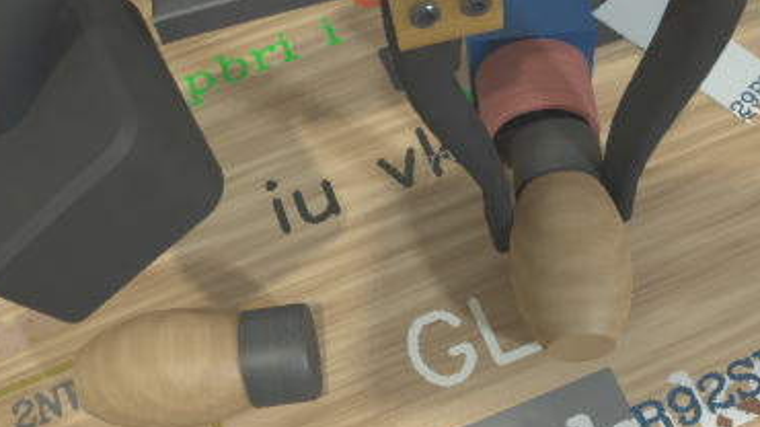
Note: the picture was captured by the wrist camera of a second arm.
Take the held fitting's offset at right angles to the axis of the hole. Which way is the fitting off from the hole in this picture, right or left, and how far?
Right, 3 mm
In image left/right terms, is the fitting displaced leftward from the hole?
No
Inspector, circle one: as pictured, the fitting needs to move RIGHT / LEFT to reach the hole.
Left
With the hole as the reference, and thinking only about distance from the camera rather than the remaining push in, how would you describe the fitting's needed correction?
Closer to the camera
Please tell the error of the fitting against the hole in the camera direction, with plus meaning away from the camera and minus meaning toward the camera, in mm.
+2 mm
